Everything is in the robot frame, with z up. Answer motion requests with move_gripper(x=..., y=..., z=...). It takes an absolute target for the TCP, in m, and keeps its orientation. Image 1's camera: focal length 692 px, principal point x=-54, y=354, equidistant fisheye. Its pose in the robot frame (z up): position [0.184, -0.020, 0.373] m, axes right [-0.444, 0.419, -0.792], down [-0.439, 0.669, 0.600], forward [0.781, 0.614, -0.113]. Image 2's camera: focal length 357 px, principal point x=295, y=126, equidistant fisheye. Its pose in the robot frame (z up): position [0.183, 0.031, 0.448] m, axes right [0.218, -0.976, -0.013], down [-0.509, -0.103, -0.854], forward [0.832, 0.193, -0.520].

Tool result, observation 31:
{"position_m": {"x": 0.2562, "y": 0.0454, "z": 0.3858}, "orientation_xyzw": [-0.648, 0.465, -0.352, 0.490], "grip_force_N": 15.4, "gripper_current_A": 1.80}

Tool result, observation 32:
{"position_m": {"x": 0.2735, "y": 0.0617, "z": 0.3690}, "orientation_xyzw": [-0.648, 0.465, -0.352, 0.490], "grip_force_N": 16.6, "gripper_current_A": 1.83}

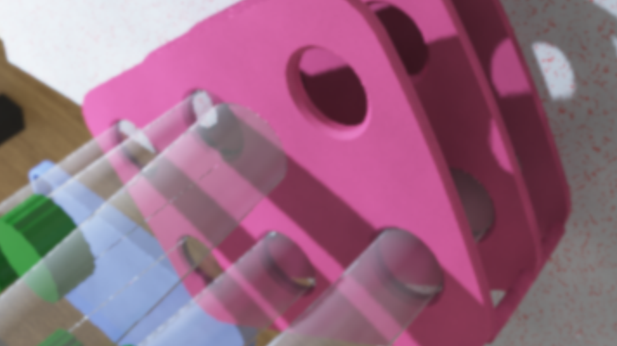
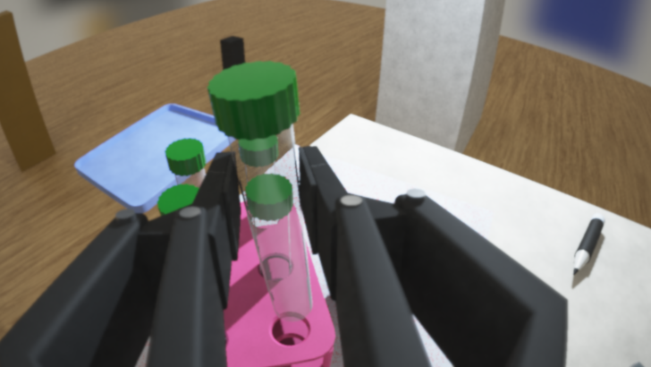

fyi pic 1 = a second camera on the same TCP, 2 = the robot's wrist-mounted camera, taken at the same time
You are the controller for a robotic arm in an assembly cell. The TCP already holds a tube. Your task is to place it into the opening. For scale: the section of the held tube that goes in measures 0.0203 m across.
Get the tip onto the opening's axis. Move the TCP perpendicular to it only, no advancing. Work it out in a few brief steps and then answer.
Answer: Now at {"x": 0.2735, "y": 0.0617, "z": 0.3690}
Move by {"x": -0.0004, "y": 0.0023, "z": 0.0000}
x: 0.2735 - 0.0004 = 0.2731
y: 0.0617 + 0.0023 = 0.0640
z: 0.3690 + 0.0000 = 0.3690
Final answer: move_gripper(x=0.2731, y=0.0640, z=0.3690)
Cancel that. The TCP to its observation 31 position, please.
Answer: move_gripper(x=0.2562, y=0.0454, z=0.3858)
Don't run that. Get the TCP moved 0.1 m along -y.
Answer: move_gripper(x=0.2735, y=-0.0383, z=0.3690)
